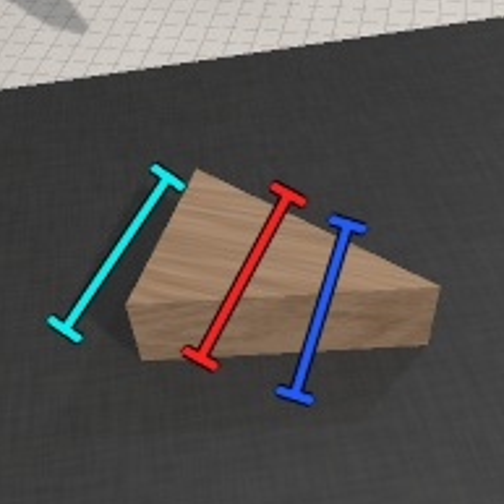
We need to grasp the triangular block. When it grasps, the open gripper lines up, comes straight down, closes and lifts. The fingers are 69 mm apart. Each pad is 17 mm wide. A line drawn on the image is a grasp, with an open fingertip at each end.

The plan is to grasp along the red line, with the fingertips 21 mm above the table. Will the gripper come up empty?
No.
